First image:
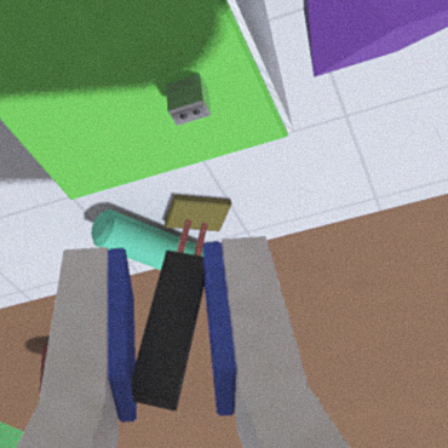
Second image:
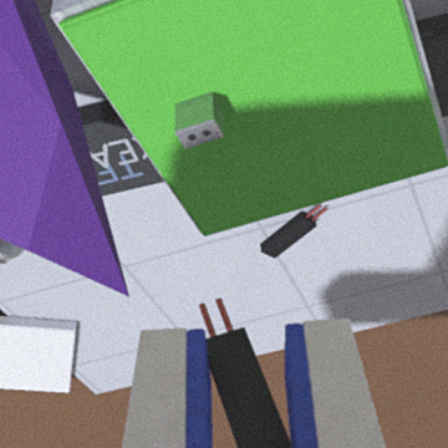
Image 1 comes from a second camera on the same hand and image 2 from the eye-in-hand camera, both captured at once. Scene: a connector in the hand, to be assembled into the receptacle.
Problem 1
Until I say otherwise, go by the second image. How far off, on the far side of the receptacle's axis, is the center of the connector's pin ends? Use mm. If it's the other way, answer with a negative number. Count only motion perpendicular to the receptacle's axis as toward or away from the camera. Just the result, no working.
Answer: 6.8

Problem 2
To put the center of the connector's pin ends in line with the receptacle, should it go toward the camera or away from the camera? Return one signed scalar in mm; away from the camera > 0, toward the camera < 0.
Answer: -6.8
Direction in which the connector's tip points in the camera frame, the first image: [0.24, -0.70, 0.67]

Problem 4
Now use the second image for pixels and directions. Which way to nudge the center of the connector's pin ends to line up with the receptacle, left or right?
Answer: Left

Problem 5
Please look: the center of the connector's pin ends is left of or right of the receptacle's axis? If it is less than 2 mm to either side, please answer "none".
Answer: none
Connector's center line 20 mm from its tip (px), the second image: (256, 426)
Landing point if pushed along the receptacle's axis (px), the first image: (183, 89)

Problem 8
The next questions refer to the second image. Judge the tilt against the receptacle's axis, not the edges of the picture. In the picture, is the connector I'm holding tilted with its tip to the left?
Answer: Yes

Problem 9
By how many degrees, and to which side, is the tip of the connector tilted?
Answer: 16° to the left
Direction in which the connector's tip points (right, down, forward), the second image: [-0.31, -0.67, 0.67]
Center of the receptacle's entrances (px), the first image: (189, 114)

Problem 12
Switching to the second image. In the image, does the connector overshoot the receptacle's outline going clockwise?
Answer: Yes.
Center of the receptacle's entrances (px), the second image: (199, 136)
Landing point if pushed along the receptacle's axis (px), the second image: (207, 164)
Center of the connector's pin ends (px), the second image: (210, 302)
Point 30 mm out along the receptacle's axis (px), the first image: (203, 258)
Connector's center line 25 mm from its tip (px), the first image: (156, 383)
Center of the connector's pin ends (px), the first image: (196, 222)
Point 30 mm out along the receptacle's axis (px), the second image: (201, 286)
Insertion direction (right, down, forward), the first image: [-0.04, -0.71, 0.70]

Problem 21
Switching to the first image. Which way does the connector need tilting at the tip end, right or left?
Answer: Left

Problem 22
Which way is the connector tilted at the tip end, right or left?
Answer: Right

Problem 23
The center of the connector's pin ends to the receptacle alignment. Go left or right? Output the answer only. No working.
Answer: Right
